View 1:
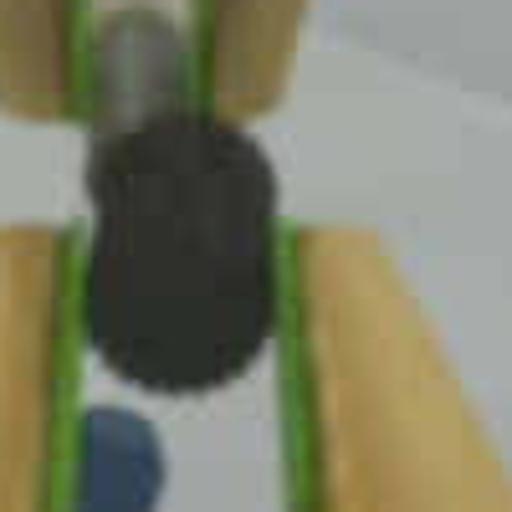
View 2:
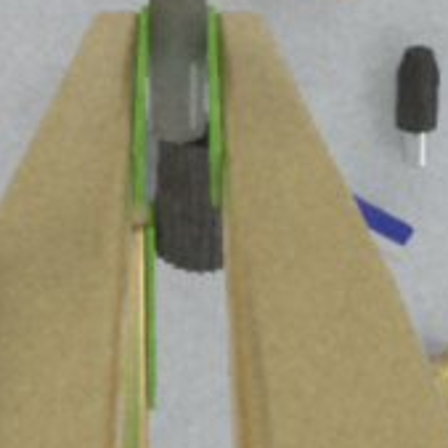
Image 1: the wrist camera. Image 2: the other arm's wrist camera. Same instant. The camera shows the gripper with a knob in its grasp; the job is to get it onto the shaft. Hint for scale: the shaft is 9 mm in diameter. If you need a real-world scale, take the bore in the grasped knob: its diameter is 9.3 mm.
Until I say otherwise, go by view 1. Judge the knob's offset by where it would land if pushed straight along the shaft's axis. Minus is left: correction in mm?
-4.6 mm
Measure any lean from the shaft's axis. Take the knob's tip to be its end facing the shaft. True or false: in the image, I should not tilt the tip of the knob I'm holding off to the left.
False
